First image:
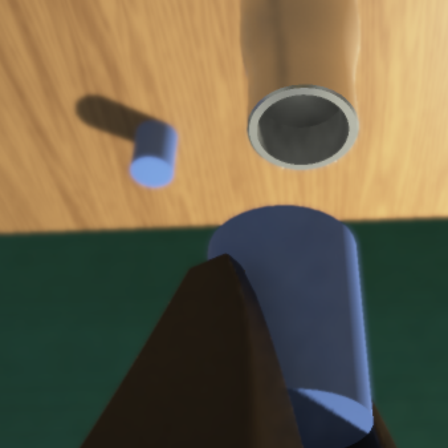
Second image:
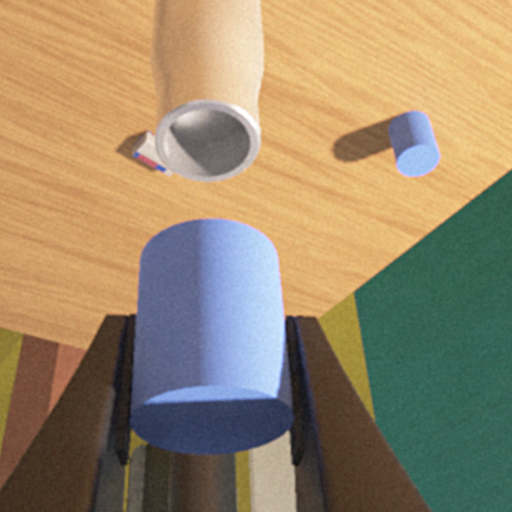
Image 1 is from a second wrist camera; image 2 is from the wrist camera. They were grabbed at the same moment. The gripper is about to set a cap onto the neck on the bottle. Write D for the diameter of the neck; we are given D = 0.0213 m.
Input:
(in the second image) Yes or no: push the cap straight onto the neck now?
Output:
No. Shift the cap 4.9 mm closer to the camera. Then push it straight on.
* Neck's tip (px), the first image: [302, 131]
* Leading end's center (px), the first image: [282, 252]
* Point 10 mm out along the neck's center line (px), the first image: [304, 170]
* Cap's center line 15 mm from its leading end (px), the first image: [283, 328]
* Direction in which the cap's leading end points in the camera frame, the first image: [-0.02, -0.83, 0.56]
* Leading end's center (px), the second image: [208, 264]
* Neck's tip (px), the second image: [207, 144]
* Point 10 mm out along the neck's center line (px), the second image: [207, 180]
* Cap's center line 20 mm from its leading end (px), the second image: [210, 359]
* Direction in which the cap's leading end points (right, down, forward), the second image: [-0.03, -0.82, 0.58]
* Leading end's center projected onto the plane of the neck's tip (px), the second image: [208, 163]
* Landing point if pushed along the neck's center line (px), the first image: [281, 142]
